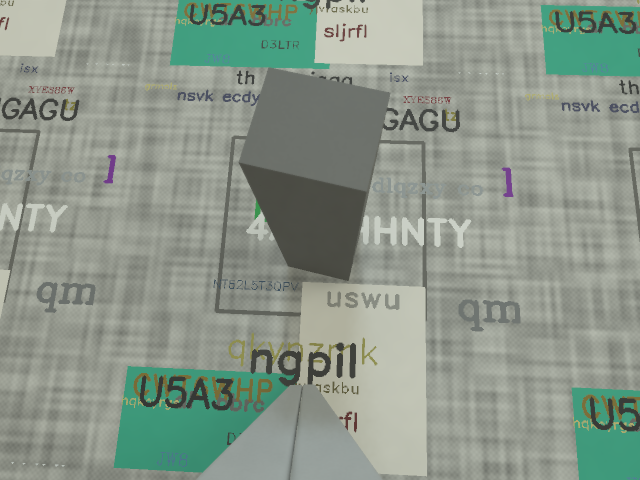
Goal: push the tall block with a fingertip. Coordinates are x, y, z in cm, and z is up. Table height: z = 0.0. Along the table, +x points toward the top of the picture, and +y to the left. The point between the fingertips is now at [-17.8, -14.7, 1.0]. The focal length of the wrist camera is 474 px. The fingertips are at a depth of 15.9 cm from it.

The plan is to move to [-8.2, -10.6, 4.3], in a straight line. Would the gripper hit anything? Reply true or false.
true

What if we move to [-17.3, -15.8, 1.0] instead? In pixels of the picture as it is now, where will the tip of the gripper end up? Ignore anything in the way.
[336, 386]
